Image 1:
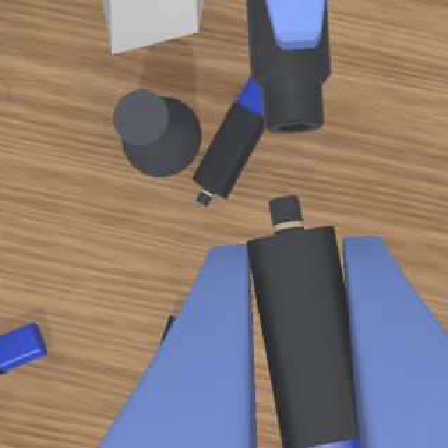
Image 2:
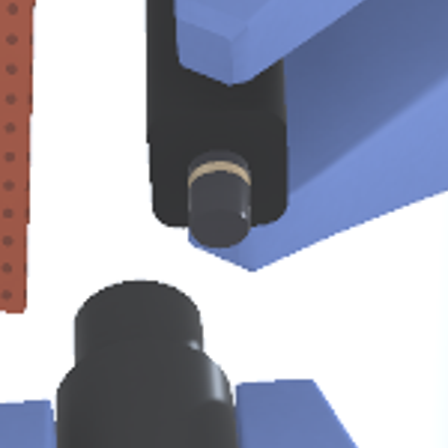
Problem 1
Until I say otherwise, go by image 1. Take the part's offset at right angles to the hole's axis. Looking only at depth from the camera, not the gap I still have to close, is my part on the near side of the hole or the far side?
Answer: It's on the near side.
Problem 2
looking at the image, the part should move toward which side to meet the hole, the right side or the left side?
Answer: the right side
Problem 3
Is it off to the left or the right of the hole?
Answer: left
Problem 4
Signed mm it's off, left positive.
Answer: 2 mm
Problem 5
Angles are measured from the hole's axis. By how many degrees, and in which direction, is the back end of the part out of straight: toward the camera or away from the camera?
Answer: 3°, toward the camera
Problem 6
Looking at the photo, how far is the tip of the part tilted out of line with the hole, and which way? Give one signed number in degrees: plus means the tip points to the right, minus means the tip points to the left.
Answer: -6°
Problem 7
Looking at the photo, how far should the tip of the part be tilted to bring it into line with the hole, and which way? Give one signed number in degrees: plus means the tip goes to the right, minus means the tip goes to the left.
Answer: 6°
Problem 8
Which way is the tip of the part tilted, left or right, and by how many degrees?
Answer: Left, 6 degrees
